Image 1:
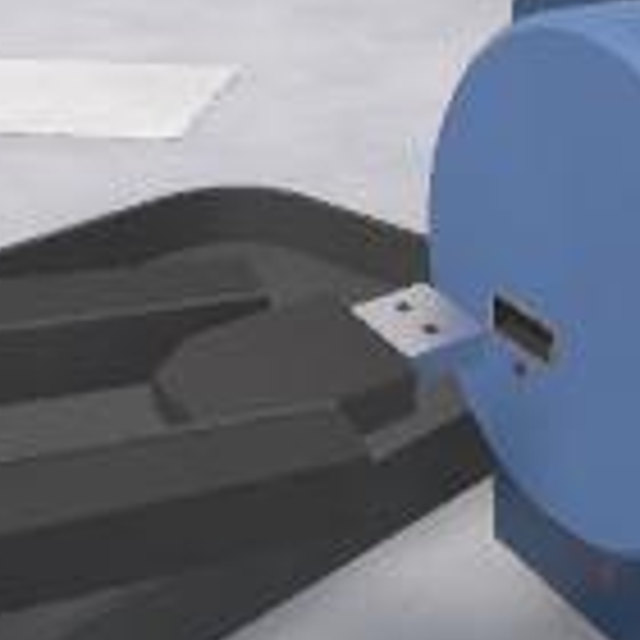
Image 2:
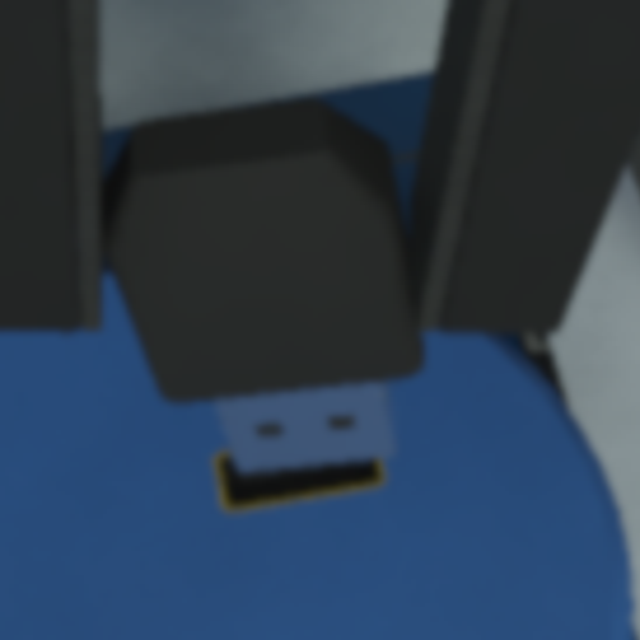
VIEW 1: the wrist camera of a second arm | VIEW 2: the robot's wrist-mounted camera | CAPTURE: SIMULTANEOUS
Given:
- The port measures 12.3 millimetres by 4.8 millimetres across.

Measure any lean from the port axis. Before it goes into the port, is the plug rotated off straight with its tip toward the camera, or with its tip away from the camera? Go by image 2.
It's rotated with its tip toward the camera.
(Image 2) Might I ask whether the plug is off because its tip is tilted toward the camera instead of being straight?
Yes
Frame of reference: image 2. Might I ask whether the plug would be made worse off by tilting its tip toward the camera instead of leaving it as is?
Yes
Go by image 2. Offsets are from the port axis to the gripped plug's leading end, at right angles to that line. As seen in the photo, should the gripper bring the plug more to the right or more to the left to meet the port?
It should bring it more to the left.
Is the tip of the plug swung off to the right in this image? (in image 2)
Yes.
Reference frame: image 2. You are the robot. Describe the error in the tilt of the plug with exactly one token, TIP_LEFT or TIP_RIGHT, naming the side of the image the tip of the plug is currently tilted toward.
TIP_RIGHT
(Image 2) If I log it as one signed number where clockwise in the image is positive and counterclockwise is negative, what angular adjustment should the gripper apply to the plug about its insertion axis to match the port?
-8°
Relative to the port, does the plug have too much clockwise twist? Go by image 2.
Yes.
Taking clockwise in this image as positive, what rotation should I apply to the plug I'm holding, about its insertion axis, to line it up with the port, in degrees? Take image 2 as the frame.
-8°
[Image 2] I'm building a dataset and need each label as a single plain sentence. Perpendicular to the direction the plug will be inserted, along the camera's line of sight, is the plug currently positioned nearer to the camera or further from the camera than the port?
It is positioned nearer to the camera.
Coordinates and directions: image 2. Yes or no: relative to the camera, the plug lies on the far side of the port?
No
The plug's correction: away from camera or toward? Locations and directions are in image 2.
Away from the camera.
